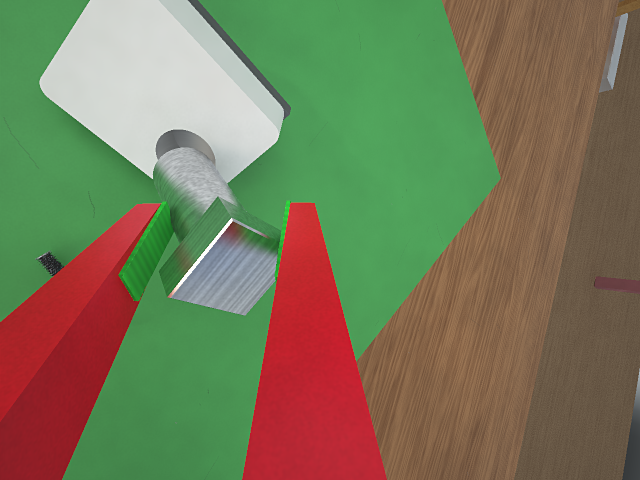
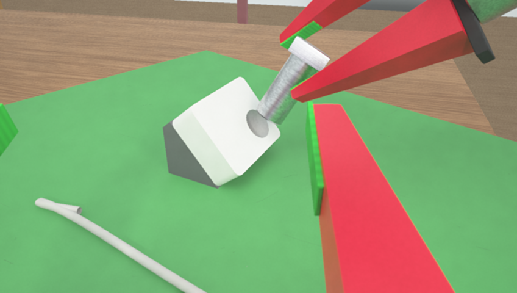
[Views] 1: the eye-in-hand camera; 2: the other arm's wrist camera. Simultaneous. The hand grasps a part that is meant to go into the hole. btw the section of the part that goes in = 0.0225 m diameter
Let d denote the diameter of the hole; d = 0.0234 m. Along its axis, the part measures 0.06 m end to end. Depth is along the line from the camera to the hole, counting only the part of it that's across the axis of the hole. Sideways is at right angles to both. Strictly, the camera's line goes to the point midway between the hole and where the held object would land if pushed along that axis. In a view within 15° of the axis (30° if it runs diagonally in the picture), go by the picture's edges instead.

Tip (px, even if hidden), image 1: [184, 173]
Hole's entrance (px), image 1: [185, 157]
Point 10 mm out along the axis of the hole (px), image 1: [177, 169]
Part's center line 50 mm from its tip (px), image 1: [227, 252]
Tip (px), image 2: [268, 117]
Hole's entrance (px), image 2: [257, 123]
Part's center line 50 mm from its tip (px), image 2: [306, 59]
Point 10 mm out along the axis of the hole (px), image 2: [267, 117]
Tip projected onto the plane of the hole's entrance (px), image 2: [259, 122]
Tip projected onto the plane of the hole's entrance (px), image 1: [191, 162]
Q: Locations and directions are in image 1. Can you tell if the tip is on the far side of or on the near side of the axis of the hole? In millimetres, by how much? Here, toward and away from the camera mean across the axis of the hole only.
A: Far side, 0.5 mm
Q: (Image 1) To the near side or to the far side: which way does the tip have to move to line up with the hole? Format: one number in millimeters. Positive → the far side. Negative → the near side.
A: -0.5
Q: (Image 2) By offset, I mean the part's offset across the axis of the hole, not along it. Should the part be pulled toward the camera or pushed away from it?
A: pulled
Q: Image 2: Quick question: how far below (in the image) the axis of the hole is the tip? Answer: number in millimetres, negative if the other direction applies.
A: -0.2
